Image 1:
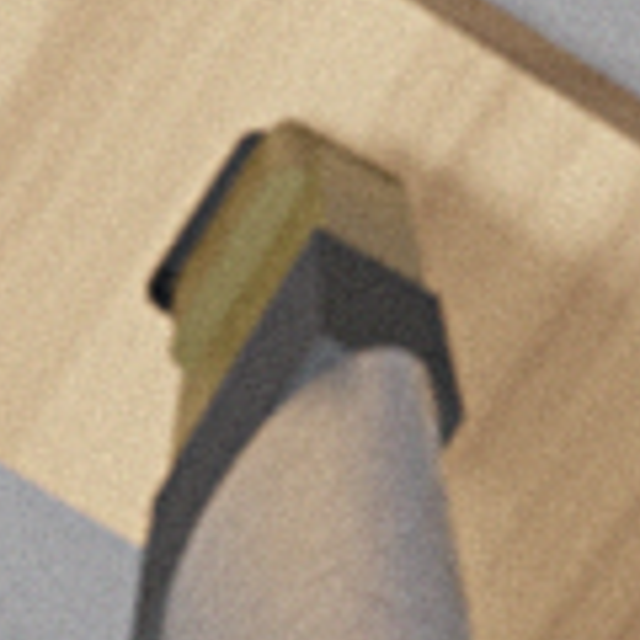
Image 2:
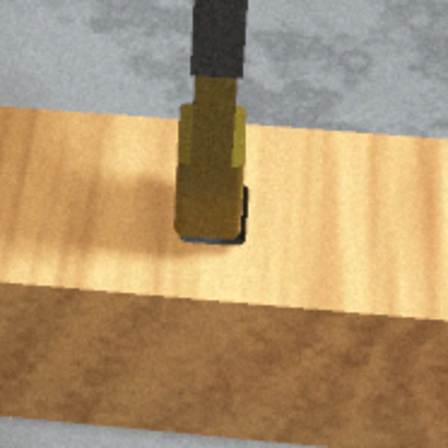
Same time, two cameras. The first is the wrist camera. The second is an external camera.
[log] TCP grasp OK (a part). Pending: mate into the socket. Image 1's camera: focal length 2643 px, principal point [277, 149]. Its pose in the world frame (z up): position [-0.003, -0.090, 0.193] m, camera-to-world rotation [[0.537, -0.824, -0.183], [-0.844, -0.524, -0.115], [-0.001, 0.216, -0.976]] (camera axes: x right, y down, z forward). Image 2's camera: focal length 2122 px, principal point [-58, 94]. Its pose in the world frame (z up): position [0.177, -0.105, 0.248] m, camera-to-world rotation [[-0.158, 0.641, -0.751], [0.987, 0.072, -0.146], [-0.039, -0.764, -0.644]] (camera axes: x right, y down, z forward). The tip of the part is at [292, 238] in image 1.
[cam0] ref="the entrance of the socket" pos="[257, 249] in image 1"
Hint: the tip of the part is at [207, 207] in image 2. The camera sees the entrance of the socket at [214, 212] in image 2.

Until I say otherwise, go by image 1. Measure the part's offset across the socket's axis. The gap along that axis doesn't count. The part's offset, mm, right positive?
2 mm
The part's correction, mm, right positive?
-2 mm
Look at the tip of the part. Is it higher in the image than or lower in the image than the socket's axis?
Higher
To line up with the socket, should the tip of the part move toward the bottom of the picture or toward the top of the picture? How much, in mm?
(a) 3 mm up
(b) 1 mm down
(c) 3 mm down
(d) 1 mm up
b
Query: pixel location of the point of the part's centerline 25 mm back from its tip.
[293, 371]
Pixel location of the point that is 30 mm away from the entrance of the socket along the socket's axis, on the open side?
[252, 415]
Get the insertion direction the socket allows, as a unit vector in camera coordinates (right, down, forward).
[0.00, -0.22, 0.98]
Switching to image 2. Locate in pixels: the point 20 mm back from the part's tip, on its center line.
[214, 93]
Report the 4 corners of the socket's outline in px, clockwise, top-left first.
[184, 179], [249, 184], [245, 247], [177, 241]
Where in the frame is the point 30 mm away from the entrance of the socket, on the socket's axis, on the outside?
[224, 39]
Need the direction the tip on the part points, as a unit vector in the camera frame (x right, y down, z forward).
[0.04, 0.76, 0.64]
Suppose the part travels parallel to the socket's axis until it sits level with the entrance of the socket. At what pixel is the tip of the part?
[206, 223]
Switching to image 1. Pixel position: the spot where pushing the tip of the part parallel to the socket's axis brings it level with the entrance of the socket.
[292, 225]
